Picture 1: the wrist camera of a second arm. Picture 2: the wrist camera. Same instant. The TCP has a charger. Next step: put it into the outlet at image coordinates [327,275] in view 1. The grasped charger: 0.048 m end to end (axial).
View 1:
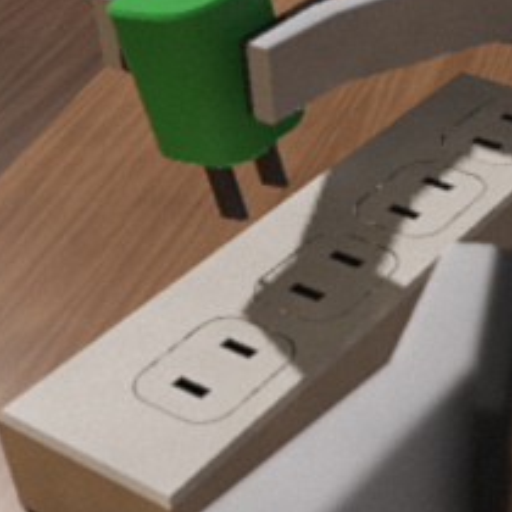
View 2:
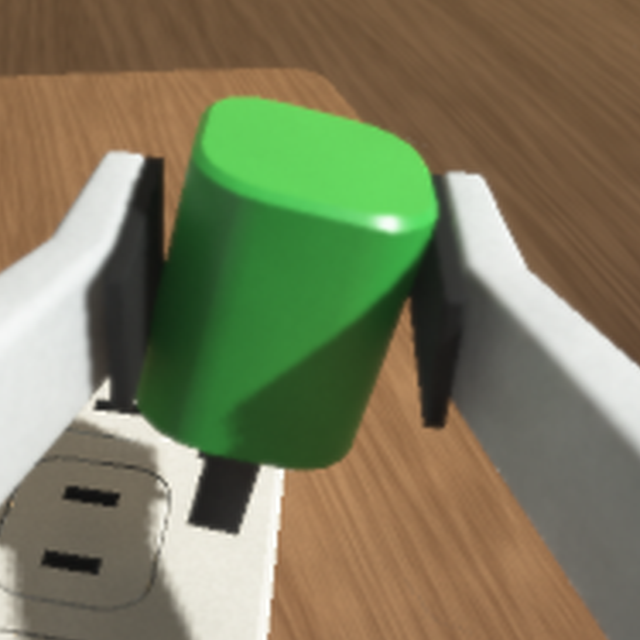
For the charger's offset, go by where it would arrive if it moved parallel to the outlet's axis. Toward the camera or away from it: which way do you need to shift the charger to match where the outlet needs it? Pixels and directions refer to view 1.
Toward

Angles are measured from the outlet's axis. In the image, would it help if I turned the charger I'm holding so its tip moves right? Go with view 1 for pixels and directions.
No

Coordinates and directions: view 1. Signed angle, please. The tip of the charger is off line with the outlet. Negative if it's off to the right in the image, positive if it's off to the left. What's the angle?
-9°

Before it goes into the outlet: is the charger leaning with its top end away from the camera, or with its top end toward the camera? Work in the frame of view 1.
away

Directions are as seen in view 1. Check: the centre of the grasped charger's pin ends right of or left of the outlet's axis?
Left

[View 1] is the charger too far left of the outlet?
yes
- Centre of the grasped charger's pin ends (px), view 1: [256, 202]
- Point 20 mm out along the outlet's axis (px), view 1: [317, 193]
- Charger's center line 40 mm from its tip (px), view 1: [197, 23]
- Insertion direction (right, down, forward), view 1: [0.00, 0.83, 0.56]
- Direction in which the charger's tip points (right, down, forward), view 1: [0.16, 0.84, 0.52]
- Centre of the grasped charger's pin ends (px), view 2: [216, 493]
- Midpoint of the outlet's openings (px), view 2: [81, 528]
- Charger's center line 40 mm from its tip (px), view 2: [298, 219]
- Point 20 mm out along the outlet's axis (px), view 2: [76, 417]
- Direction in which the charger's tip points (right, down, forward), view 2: [-0.25, 0.90, 0.36]
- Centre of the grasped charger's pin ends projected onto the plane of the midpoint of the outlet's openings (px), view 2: [212, 552]
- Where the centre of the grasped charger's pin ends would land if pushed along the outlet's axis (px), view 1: [262, 246]

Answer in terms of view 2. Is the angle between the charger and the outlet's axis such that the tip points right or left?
Left

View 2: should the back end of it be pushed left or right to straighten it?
left
